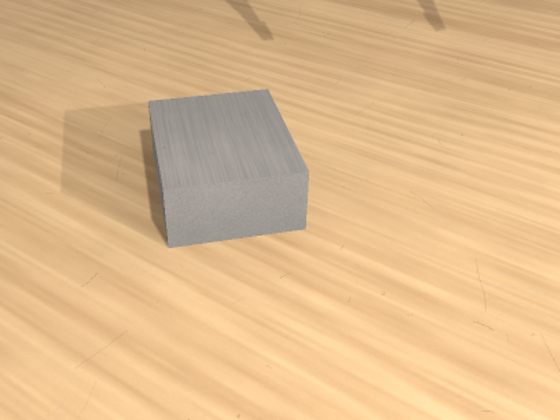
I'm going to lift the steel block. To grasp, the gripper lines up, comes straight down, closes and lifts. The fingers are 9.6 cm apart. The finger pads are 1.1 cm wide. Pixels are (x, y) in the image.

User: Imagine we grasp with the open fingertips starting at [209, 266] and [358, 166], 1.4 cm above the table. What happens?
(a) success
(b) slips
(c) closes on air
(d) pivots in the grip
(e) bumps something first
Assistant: b
